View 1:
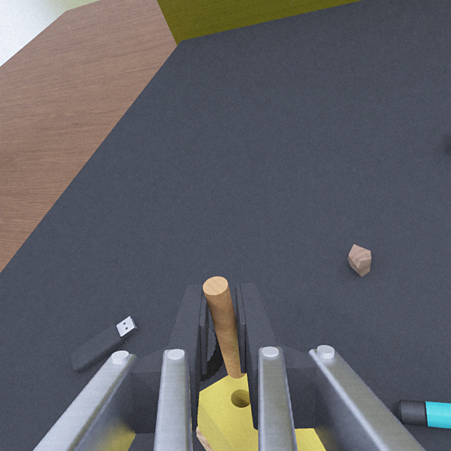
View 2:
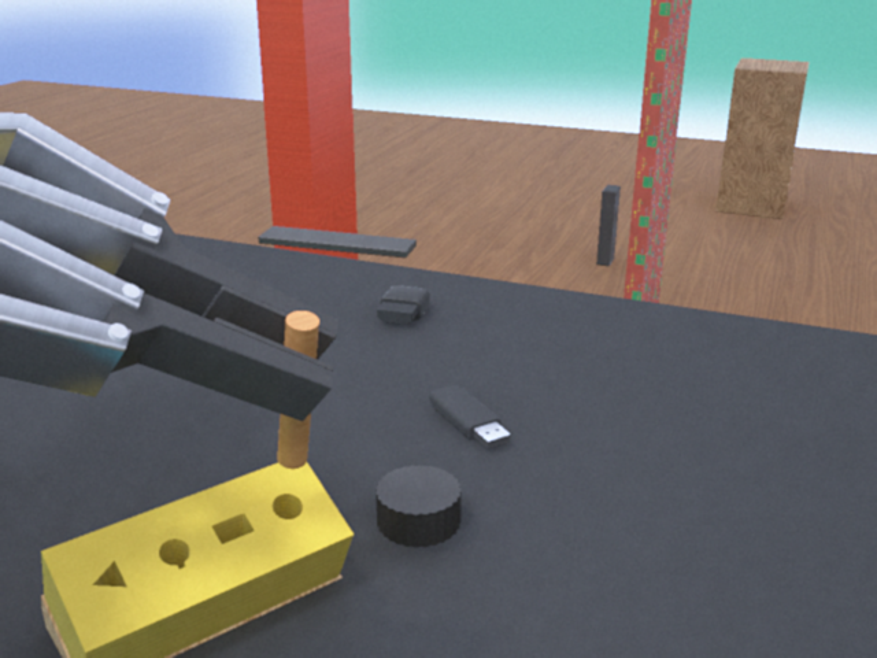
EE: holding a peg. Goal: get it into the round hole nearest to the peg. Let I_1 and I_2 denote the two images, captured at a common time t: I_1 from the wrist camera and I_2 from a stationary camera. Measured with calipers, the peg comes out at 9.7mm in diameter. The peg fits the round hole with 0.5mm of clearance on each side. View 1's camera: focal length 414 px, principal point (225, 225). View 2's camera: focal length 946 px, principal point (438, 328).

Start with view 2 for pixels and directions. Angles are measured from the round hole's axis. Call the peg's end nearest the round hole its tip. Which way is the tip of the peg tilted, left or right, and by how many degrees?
Right, 7 degrees
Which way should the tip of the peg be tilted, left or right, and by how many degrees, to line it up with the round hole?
Left, 7 degrees
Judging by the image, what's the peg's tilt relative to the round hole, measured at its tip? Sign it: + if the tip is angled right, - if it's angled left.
7°
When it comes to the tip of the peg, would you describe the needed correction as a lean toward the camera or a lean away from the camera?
Away
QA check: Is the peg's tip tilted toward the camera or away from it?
The tip is tilted 8° toward the camera.
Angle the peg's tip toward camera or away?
away
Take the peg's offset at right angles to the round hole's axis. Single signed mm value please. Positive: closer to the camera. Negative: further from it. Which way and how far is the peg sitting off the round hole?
-1.8
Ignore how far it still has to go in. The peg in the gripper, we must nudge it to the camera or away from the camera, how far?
To the camera, 1.8 mm.
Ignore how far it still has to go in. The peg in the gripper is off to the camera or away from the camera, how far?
Away from the camera, 1.8 mm.
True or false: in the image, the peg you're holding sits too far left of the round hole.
True
